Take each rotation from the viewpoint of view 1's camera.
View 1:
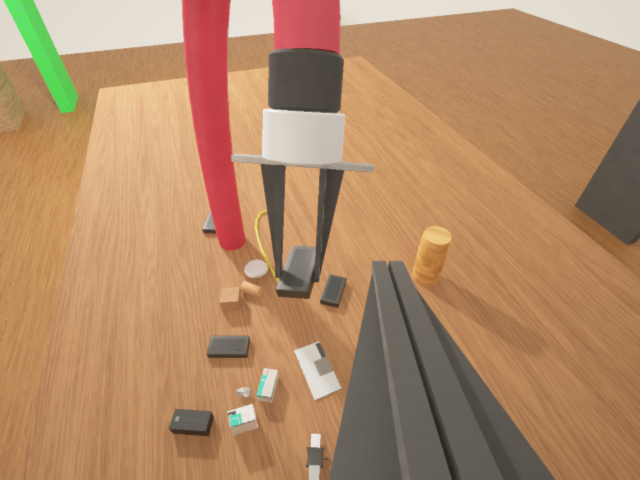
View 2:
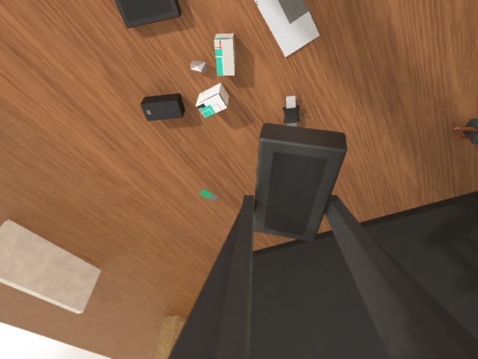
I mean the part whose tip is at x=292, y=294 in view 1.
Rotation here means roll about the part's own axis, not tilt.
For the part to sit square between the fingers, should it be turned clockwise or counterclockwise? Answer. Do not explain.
Clockwise

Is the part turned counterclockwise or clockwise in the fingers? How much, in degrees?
Counterclockwise, 9.3°
